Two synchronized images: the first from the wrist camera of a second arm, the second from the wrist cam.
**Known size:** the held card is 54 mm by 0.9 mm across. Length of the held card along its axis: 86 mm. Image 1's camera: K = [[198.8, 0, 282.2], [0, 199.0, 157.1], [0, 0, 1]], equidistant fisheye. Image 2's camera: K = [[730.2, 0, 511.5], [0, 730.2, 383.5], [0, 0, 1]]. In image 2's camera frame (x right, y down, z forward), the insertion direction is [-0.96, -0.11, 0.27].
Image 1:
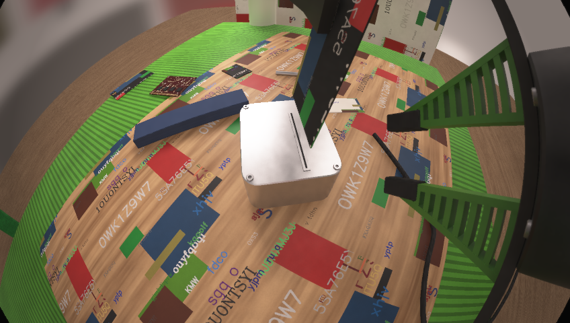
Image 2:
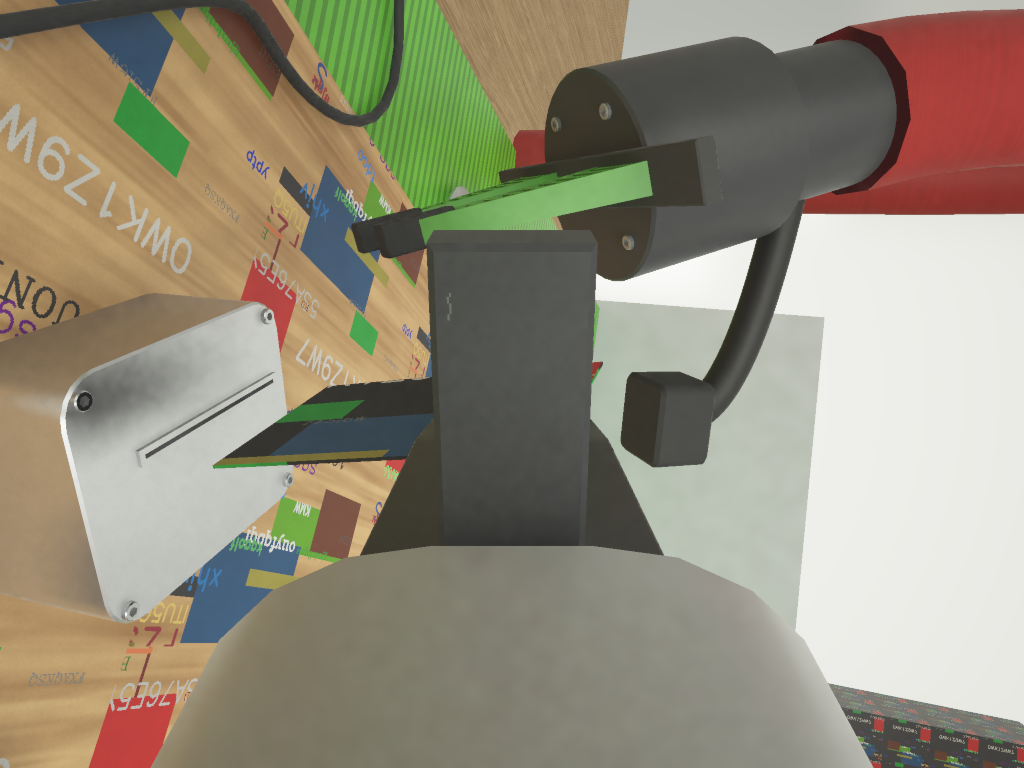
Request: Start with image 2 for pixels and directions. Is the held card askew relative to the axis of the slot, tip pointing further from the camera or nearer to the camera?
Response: Further

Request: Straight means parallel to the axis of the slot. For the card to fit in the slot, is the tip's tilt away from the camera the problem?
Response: Yes

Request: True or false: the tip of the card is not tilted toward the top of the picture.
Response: True

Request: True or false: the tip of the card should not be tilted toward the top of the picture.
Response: False

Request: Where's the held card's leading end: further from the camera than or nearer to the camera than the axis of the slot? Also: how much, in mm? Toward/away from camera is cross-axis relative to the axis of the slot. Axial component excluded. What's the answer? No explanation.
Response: 0.0 mm

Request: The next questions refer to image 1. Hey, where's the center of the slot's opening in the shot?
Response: [298, 137]

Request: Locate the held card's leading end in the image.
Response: [300, 116]

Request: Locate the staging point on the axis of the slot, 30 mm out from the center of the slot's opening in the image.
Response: [301, 104]

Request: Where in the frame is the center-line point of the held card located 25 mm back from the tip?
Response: [312, 84]

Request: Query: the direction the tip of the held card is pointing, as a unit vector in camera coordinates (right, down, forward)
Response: [-0.21, 0.61, 0.76]

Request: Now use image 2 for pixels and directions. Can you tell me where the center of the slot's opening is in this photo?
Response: [216, 414]

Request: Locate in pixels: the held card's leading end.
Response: [276, 422]

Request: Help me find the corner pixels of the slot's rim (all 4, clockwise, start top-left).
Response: [148, 452], [270, 379], [271, 383], [149, 457]

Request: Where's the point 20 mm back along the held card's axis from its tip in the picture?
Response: [339, 417]

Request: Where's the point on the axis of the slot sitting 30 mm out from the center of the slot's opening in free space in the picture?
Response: [311, 427]

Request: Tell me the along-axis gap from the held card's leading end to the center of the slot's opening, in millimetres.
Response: 19.3

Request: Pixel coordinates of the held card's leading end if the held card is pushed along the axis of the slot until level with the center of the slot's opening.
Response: [216, 414]

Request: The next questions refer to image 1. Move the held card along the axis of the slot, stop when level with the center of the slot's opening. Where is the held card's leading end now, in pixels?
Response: [298, 137]

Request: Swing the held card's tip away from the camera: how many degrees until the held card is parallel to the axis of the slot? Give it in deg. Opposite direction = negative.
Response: +3

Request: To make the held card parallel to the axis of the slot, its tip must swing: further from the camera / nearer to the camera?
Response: Further
